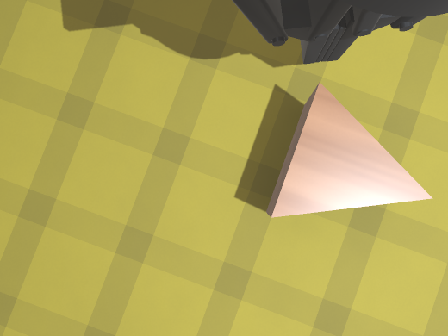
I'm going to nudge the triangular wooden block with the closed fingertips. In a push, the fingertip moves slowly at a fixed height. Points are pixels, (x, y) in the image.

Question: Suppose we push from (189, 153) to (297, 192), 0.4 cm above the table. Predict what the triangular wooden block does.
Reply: It slides, and turns counterclockwise by about 35° (seen from above).
